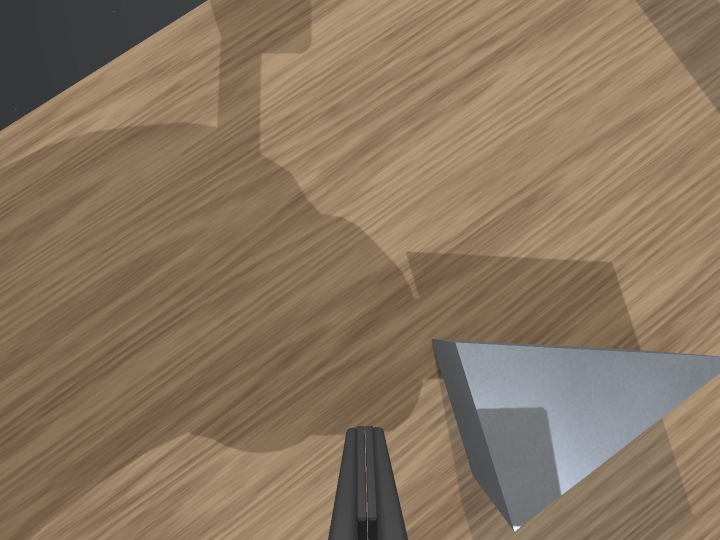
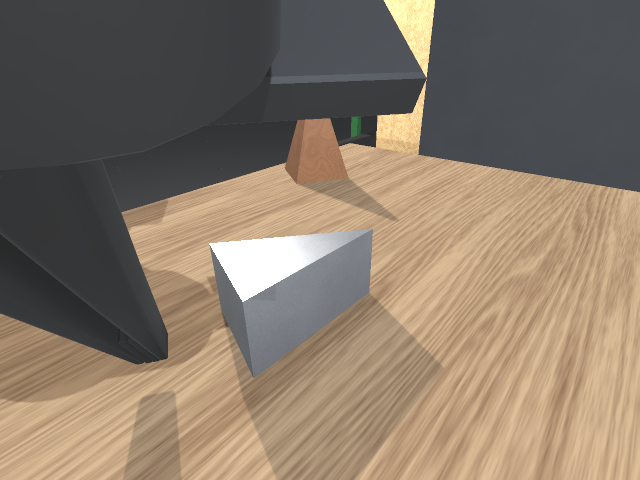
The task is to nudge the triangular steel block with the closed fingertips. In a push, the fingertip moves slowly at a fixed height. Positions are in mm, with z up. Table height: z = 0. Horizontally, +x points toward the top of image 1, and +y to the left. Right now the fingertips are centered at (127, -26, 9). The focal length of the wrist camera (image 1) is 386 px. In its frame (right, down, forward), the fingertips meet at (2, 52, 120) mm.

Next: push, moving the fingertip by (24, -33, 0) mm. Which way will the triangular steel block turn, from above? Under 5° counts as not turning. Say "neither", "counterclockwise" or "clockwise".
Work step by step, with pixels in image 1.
The push goes from (365, 437) to (468, 357).
In image 1, it goes mostly right.
The center of mass is at (538, 395). Projected to the push's height, it's at (526, 391).
The push's line passes above the center of mass.
Pushing right, above the center of mass, turns it clockwise.
Answer: clockwise

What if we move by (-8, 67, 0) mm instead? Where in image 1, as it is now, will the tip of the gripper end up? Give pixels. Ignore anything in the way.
(148, 462)

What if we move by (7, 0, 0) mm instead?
(365, 412)
